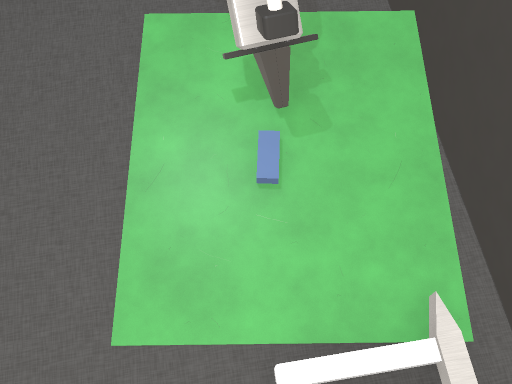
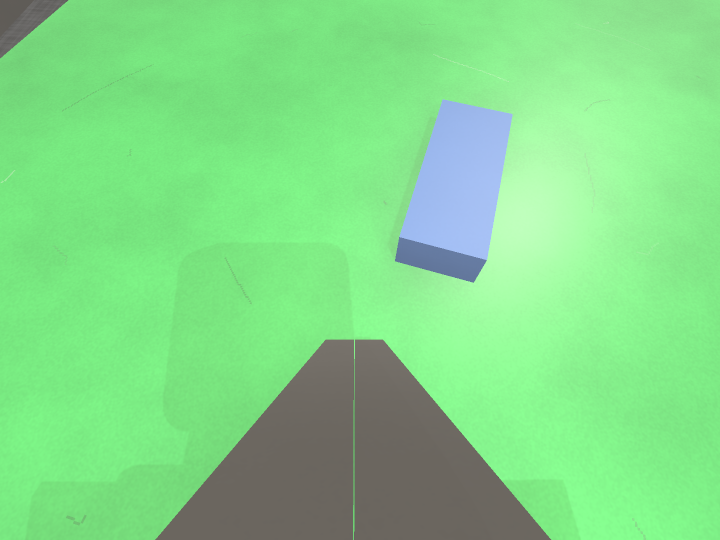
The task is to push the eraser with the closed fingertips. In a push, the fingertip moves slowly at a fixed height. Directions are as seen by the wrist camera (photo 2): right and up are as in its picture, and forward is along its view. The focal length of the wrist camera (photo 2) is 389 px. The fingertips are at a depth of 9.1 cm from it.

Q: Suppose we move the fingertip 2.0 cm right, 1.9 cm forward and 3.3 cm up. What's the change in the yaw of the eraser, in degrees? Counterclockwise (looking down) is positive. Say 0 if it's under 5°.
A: 0
